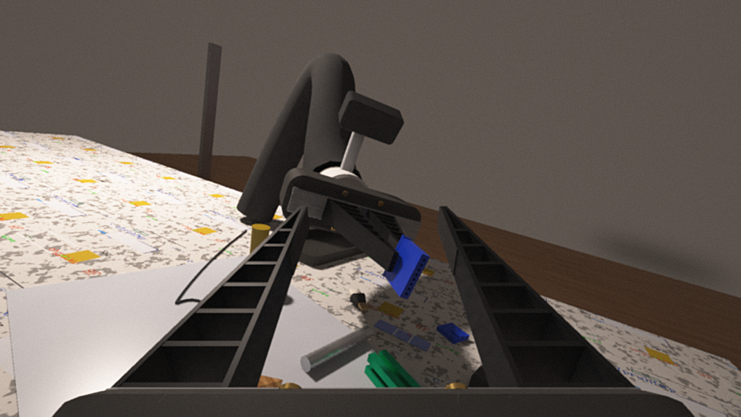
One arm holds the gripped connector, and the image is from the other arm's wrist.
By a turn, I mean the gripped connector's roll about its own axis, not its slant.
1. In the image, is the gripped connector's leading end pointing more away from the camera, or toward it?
toward
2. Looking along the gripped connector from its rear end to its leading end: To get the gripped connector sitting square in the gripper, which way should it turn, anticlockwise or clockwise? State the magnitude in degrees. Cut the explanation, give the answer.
8 deg clockwise
